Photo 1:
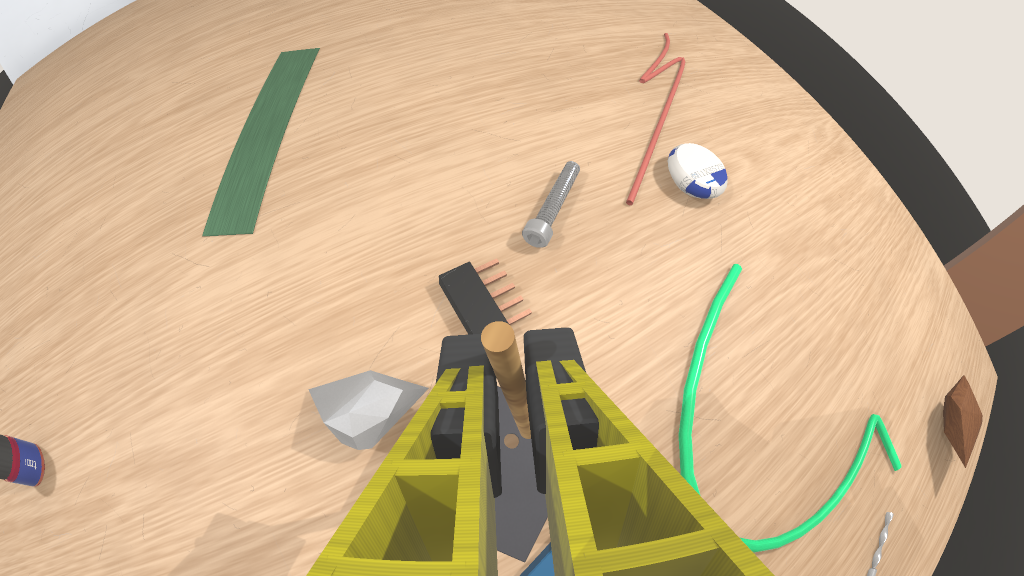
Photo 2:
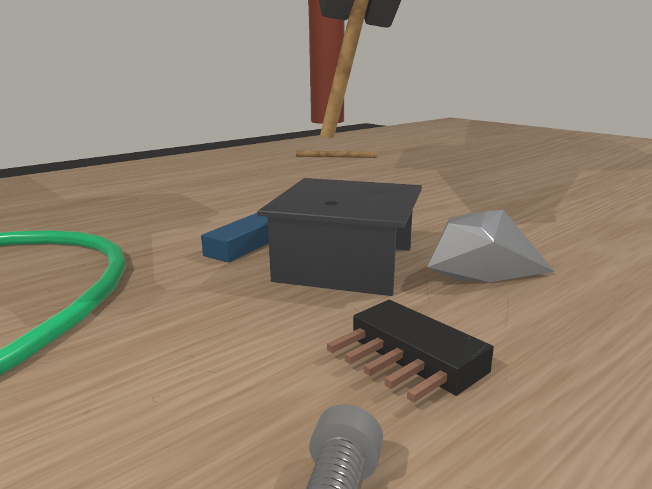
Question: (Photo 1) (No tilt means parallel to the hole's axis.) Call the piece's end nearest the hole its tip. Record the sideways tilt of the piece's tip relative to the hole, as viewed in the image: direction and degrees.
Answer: Right, 14°
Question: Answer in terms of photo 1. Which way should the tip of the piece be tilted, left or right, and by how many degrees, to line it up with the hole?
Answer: Left, 14 degrees
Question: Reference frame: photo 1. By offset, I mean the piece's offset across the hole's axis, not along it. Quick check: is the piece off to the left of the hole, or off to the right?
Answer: It's off to the right.
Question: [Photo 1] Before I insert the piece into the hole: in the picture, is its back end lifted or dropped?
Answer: Lifted
